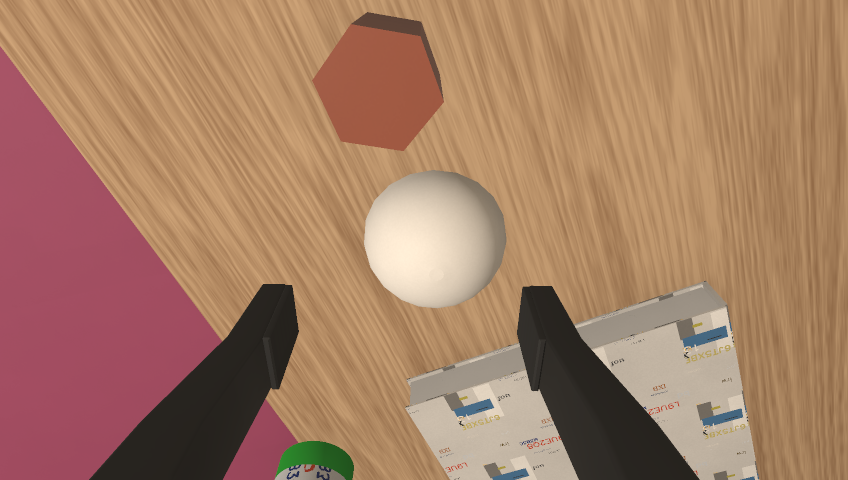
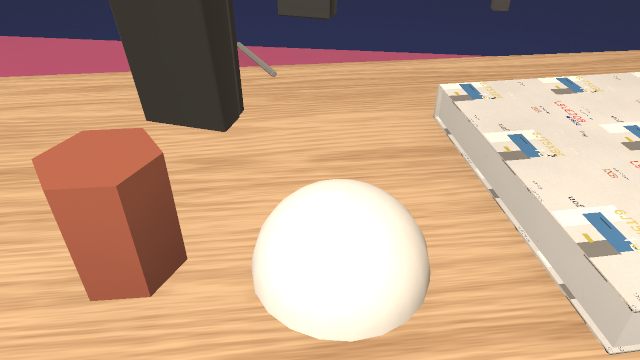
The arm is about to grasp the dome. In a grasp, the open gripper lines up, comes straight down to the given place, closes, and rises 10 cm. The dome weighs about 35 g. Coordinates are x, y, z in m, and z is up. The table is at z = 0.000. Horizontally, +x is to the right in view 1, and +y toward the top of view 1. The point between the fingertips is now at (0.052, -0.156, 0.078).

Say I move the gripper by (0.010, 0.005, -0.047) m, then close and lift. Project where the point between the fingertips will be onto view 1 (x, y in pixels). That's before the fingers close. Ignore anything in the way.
(438, 220)

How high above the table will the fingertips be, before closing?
0.031 m

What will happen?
The fingers miss it, and close on air.
